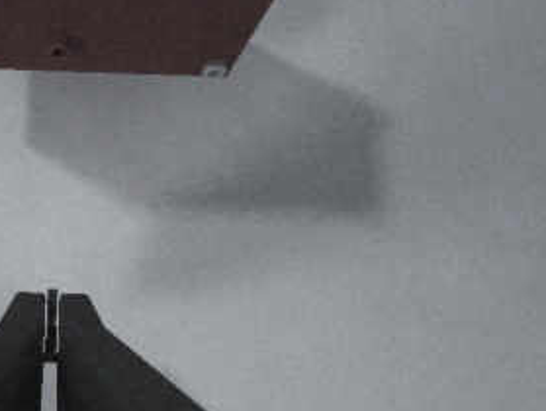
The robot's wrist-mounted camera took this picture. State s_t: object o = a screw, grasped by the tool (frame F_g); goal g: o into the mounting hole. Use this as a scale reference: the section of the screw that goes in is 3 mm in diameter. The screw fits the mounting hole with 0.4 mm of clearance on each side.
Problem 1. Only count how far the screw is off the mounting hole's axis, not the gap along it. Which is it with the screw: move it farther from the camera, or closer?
Move it closer to the camera, 2 mm.
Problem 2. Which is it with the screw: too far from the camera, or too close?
Too far from the camera, 2 mm.
